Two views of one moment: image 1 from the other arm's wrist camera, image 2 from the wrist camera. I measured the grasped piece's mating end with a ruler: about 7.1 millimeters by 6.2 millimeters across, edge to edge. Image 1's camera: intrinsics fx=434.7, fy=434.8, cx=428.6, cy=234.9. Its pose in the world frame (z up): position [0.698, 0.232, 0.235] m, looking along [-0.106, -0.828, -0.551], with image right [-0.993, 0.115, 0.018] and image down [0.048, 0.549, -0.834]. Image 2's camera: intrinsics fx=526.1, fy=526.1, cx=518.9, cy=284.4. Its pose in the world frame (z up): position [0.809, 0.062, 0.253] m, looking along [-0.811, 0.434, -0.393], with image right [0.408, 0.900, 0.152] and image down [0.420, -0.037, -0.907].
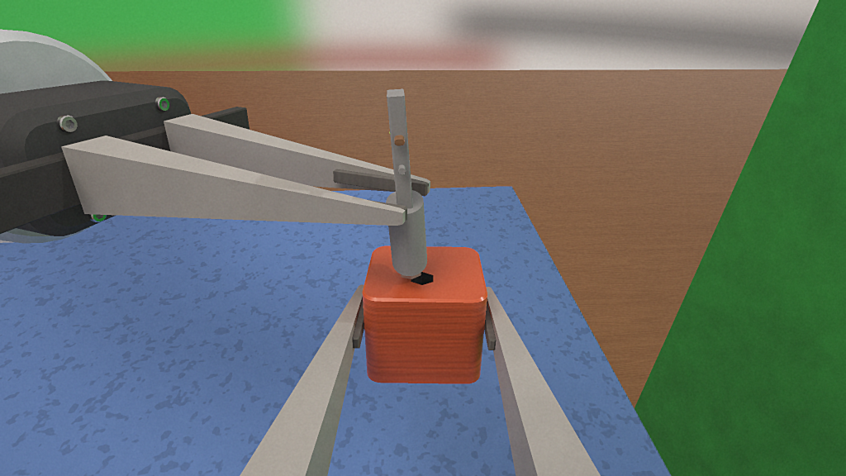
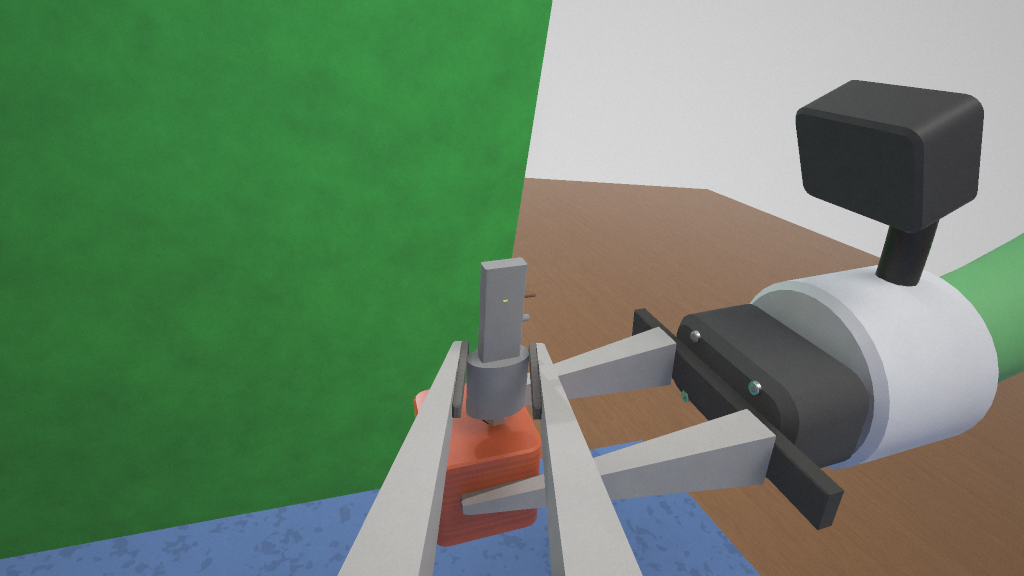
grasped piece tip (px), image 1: (410, 273)
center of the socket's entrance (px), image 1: (422, 278)
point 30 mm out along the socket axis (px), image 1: (423, 187)
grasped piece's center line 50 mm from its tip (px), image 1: (396, 110)
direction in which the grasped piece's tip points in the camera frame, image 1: [0.05, 0.89, 0.45]
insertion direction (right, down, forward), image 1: [-0.02, 0.90, 0.43]
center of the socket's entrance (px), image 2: (491, 416)
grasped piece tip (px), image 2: (495, 418)
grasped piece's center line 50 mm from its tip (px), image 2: (503, 277)
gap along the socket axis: 2 mm
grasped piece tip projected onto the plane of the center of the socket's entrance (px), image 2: (495, 423)
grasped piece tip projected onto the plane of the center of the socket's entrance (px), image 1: (410, 278)

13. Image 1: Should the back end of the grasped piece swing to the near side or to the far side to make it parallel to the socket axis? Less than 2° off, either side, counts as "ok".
ok

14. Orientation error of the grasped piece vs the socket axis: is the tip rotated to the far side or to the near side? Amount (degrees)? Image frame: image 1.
far side, 1°

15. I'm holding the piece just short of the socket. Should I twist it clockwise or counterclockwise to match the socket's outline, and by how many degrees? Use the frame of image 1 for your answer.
Clockwise, 5 degrees.

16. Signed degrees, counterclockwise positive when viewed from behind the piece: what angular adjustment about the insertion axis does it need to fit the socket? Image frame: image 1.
-5

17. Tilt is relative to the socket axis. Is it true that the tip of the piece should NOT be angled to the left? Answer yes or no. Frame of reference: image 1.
no

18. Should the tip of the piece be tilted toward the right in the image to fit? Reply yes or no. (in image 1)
no

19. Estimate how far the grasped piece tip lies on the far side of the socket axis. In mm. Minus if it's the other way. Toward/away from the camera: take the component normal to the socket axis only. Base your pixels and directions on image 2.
-3

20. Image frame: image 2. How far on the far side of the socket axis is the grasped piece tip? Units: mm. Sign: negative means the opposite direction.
-3
